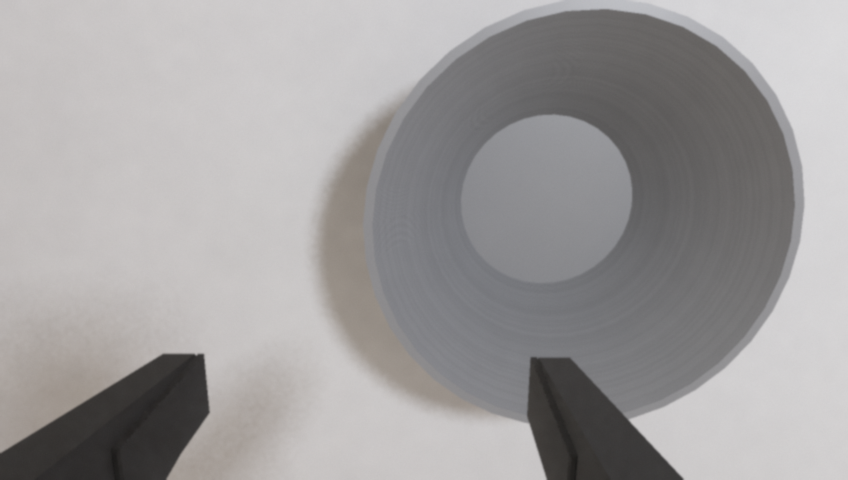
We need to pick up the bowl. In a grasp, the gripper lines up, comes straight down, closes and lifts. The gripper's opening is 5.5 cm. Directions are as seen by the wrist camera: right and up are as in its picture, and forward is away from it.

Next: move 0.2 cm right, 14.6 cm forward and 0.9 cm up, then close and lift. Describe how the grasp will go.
It swings in the fingers, since they grip too far from its center of mass.

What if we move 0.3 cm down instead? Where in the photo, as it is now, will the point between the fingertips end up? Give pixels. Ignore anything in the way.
(367, 404)

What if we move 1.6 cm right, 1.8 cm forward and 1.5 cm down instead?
(456, 436)

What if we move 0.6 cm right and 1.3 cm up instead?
(405, 307)

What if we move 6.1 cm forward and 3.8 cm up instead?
(389, 191)

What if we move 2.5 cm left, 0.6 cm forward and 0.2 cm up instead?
(234, 363)

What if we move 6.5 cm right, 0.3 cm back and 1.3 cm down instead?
(758, 468)

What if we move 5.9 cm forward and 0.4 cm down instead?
(389, 342)

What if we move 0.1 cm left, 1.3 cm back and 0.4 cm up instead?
(349, 377)
